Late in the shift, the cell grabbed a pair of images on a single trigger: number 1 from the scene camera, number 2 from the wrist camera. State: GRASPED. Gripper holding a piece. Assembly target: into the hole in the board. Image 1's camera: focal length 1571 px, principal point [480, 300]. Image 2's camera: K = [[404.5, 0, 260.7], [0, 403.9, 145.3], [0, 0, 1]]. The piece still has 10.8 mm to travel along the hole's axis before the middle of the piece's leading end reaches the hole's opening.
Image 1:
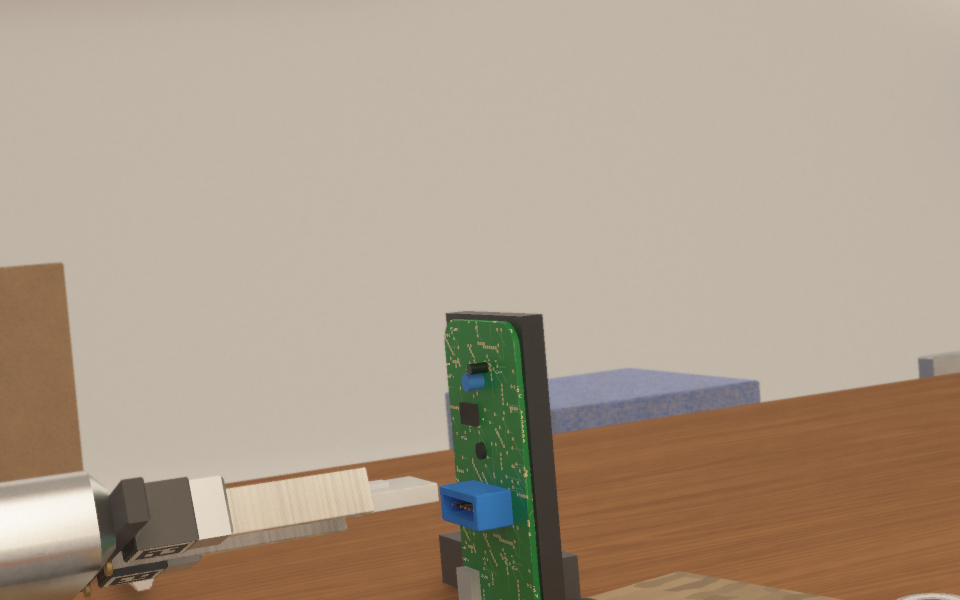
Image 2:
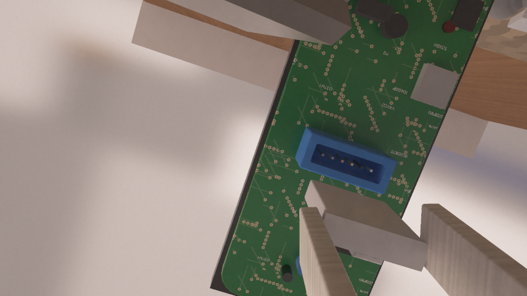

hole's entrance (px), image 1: [458, 508]
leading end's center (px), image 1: [424, 488]
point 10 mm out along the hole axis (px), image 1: [428, 513]
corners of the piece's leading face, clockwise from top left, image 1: [409, 475], [437, 483], [439, 501], [411, 493]
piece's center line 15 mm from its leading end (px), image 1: [377, 496]
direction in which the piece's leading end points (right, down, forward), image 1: [0.90, -0.10, 0.43]
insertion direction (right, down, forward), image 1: [0.90, -0.10, 0.43]
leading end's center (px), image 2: [345, 200]
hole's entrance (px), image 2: [348, 164]
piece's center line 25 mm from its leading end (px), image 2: [372, 239]
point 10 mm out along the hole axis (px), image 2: [357, 173]
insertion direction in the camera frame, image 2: [-0.02, -0.19, 0.98]
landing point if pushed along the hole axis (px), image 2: [336, 188]
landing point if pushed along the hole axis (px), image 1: [457, 483]
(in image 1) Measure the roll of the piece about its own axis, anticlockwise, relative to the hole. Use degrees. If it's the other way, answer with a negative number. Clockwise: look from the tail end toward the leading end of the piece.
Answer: 1
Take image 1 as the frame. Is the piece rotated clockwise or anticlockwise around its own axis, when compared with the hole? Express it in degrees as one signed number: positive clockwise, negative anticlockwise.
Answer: -1
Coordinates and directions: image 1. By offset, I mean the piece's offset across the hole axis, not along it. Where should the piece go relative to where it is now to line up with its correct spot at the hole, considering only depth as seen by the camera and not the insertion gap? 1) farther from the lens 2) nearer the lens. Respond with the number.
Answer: 1
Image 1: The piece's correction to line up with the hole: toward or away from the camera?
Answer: Away
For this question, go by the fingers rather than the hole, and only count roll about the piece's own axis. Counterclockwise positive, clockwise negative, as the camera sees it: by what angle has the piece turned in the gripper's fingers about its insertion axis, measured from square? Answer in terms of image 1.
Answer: -19°
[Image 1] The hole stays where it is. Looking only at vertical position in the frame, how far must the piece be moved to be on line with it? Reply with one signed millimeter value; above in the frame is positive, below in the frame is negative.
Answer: -7.5 mm
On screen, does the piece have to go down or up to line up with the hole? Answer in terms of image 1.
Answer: Down
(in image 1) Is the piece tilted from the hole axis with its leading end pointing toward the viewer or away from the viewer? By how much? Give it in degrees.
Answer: 0°
